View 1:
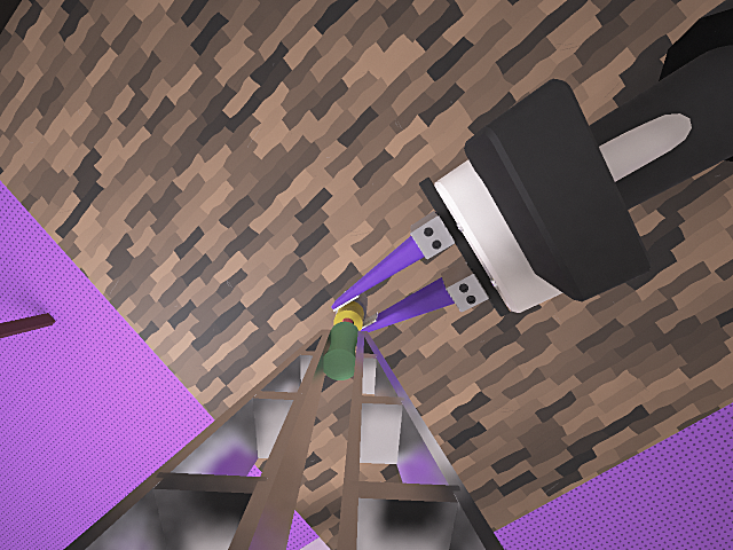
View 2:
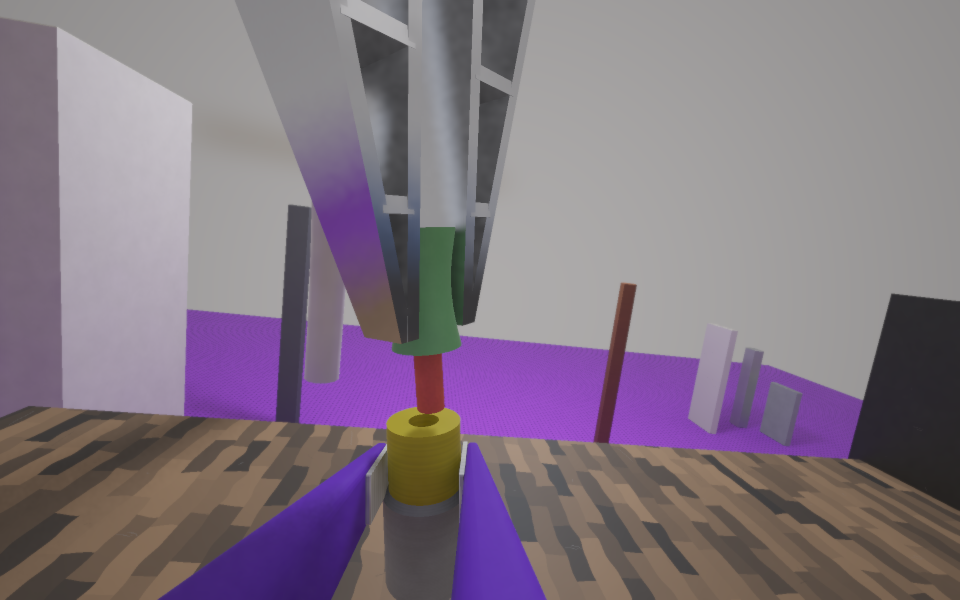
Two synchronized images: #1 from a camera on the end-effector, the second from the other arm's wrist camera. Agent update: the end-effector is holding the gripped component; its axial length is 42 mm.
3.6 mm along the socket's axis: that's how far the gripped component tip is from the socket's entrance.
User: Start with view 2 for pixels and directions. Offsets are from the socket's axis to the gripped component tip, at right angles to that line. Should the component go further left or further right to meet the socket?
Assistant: left
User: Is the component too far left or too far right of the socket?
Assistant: right
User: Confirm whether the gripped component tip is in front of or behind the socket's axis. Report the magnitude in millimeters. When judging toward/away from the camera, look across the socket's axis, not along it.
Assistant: 1.6 mm in front
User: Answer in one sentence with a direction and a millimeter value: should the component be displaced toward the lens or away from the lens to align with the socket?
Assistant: It should be displaced 1.6 mm away from the lens.
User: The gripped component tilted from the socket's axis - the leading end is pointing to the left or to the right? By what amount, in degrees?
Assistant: 2° right
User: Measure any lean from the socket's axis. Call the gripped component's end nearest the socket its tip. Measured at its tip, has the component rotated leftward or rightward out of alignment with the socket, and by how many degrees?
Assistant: Rightward, 2°
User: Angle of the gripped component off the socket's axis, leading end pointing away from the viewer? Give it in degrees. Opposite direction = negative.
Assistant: +1
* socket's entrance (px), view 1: (348, 323)
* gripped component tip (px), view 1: (347, 322)
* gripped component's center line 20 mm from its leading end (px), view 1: (344, 339)
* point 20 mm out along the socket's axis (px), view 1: (343, 339)
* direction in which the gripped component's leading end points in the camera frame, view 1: [0.01, -0.27, 0.96]
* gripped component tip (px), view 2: (431, 408)
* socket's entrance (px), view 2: (423, 420)
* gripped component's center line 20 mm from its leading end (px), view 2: (425, 326)
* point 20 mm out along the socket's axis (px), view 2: (422, 340)
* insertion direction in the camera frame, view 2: [0.00, 0.99, 0.13]
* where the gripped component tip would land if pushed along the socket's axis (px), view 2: (431, 422)
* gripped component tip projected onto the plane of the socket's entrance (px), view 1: (348, 320)
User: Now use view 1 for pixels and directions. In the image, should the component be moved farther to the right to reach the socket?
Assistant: Yes
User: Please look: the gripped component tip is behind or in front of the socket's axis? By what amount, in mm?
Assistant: 2.3 mm in front
